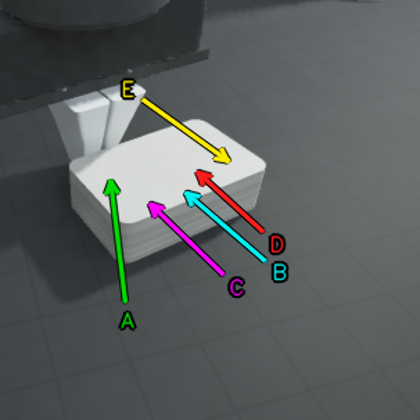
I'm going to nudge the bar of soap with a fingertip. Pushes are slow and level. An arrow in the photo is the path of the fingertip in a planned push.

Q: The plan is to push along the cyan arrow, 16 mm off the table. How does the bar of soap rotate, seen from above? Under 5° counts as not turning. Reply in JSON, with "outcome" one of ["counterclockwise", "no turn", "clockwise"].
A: {"outcome": "no turn"}
